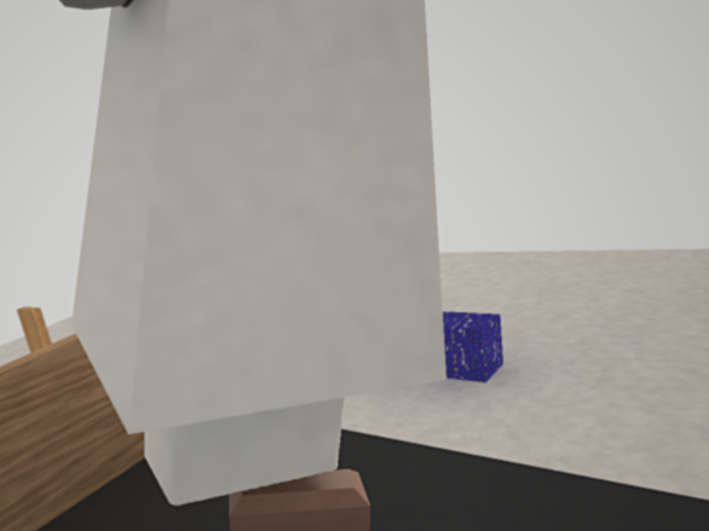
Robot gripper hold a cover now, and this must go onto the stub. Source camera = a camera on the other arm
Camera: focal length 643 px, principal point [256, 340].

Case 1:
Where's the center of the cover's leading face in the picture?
[240, 462]
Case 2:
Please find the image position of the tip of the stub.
[296, 482]
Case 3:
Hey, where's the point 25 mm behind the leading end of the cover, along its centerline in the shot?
[246, 303]
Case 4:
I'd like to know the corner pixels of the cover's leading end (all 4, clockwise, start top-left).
[143, 455], [295, 426], [339, 470], [171, 508]
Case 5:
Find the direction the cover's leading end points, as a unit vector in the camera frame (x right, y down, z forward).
[-0.04, 0.93, 0.36]
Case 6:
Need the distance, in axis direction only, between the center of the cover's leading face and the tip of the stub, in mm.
3.8 mm
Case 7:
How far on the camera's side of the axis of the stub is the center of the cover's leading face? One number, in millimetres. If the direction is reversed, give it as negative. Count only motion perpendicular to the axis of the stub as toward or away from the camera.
-0.1
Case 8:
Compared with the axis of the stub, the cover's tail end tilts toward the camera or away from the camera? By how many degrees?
0°
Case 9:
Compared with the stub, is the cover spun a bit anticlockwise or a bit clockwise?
anticlockwise
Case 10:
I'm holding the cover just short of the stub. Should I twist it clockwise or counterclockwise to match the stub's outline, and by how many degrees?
Clockwise, 21 degrees.
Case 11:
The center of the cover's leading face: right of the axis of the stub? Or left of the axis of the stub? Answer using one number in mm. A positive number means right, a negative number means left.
-8.3
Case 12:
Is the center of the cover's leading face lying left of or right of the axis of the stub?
Left
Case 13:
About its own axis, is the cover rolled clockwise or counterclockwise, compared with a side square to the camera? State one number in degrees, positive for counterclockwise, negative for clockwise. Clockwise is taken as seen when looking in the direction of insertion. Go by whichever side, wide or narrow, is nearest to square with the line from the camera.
+24
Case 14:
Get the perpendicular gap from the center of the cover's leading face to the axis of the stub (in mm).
8.3 mm
